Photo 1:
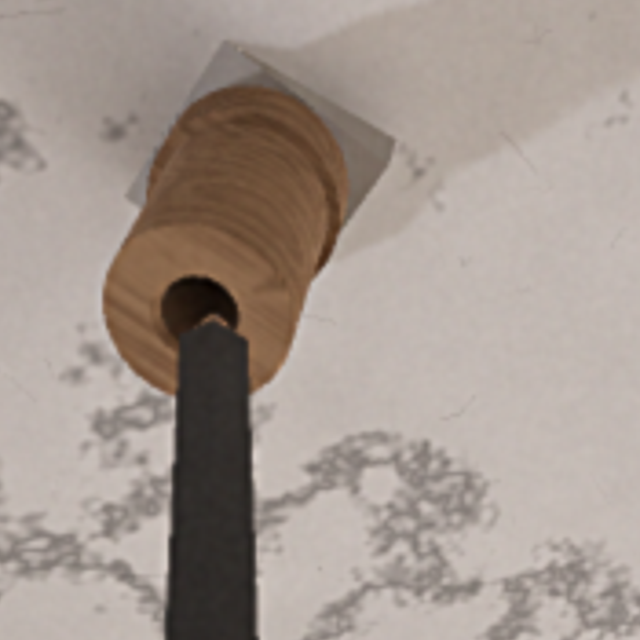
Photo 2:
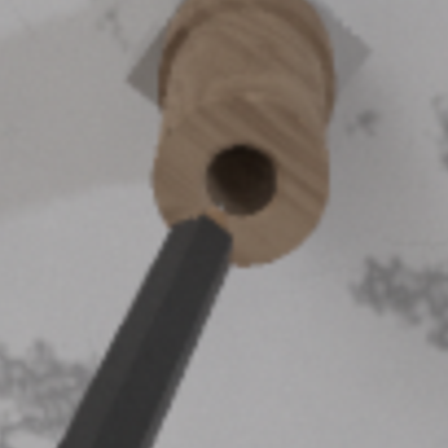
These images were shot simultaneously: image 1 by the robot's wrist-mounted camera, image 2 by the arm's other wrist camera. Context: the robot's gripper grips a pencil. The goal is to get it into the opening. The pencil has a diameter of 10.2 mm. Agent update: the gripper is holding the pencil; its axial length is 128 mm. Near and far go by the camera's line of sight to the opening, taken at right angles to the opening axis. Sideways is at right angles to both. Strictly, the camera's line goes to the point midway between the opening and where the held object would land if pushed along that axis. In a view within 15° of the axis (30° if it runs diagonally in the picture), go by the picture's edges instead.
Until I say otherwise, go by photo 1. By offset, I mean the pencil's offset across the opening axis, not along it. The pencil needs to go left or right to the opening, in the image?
Left
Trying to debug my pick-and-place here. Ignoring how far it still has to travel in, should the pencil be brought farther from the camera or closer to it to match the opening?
Farther
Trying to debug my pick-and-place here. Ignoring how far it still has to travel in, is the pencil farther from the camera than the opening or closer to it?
Closer
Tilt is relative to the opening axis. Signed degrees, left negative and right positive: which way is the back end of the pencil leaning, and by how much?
+7°
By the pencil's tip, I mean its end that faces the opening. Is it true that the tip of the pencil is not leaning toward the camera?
Yes
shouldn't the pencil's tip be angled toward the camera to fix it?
yes
